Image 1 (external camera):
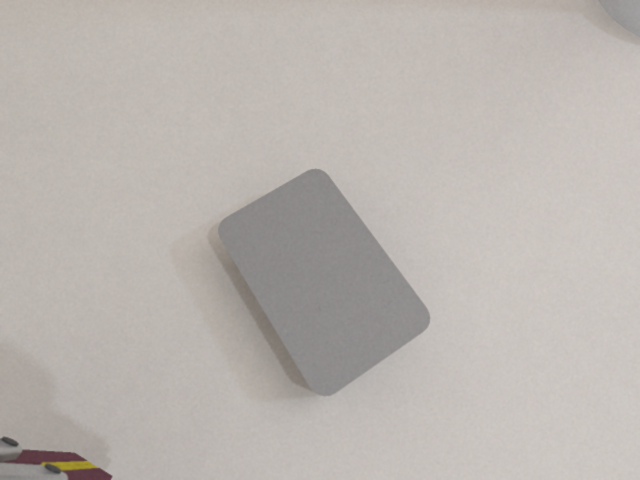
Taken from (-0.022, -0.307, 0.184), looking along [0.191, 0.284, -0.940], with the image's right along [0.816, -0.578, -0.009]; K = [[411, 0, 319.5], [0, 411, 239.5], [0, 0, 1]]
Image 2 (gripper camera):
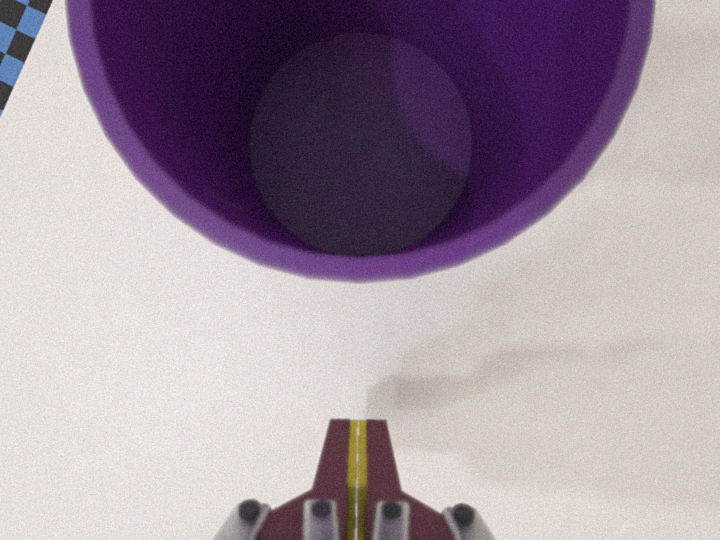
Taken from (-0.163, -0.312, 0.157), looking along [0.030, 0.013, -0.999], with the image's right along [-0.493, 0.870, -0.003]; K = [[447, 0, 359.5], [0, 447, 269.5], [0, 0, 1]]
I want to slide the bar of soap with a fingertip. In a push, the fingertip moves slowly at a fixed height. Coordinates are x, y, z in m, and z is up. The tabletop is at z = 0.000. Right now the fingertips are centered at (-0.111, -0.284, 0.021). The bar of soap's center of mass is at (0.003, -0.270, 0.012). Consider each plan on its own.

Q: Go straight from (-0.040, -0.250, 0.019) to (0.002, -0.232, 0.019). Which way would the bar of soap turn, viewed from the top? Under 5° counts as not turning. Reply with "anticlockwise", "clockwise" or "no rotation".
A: clockwise

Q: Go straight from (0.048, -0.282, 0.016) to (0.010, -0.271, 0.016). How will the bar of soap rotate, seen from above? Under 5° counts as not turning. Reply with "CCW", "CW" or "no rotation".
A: no rotation

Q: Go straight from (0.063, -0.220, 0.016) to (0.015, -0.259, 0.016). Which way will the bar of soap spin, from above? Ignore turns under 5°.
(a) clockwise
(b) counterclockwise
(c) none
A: b

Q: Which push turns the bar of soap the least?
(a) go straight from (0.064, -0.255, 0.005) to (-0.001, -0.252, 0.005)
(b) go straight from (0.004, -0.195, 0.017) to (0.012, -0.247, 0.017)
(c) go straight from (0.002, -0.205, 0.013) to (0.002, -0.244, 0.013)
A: (c)

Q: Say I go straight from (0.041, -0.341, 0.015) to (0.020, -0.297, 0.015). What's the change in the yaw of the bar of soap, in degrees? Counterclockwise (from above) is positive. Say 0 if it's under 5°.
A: 0

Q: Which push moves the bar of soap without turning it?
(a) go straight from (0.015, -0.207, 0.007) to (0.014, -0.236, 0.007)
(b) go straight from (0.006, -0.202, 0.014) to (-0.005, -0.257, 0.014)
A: (a)

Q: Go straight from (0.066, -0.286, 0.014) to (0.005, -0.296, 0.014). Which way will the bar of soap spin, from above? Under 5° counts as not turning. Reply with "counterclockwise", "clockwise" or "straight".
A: clockwise

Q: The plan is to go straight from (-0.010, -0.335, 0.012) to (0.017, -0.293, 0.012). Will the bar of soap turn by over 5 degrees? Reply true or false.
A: true

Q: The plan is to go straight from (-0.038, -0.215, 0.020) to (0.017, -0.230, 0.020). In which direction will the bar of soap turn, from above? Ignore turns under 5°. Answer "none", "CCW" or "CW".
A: CW

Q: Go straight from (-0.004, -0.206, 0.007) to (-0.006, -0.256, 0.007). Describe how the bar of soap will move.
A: It slides, and turns counterclockwise by about 15° (seen from above).

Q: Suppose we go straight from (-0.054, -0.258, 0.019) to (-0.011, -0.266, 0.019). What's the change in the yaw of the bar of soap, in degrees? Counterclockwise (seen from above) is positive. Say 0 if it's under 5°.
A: 0

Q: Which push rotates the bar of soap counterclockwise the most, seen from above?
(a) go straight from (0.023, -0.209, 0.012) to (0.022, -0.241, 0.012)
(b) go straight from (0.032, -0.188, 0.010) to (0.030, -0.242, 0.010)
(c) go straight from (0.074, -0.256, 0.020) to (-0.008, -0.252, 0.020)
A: (c)
